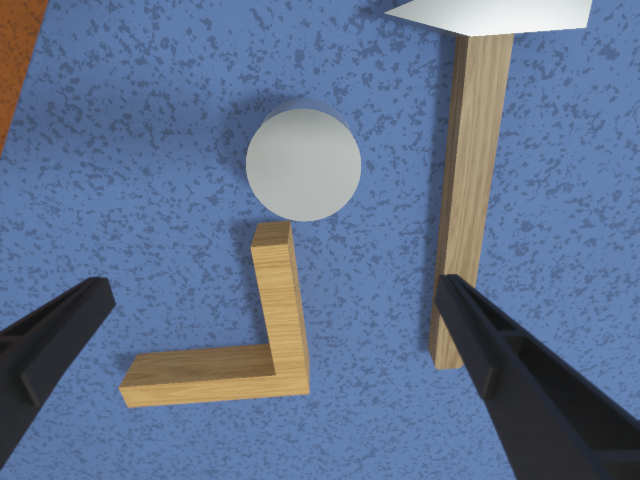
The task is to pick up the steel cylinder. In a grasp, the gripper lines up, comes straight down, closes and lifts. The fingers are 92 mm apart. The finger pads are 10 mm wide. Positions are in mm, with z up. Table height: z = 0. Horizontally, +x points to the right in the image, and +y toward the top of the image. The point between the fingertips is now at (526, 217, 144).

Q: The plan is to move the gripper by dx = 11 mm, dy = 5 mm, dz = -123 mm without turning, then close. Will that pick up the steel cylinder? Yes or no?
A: Yes

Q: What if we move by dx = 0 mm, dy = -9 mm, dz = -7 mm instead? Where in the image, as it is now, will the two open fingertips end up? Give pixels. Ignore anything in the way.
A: (133, 301) and (426, 298)

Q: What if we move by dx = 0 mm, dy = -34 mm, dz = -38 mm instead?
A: (178, 304) and (397, 302)

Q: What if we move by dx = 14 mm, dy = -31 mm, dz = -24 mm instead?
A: (202, 320) and (442, 318)
